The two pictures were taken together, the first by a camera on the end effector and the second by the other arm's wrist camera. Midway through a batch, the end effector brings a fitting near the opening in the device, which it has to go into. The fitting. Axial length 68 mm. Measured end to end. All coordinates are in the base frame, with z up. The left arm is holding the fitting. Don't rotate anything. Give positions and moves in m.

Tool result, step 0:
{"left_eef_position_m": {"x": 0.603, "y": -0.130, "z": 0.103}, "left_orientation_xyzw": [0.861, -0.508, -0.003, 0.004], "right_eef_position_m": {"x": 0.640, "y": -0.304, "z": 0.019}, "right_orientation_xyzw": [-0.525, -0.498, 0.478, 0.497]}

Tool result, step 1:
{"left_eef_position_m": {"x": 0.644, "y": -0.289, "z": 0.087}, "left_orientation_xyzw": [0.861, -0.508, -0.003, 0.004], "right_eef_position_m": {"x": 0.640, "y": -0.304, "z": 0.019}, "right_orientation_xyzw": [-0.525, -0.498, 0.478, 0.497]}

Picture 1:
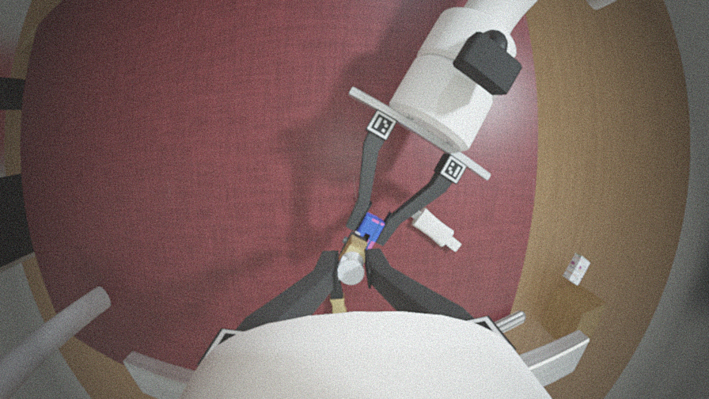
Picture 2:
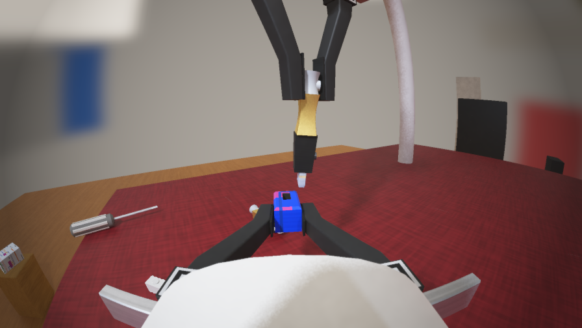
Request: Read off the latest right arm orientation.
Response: [-0.525, -0.498, 0.478, 0.497]
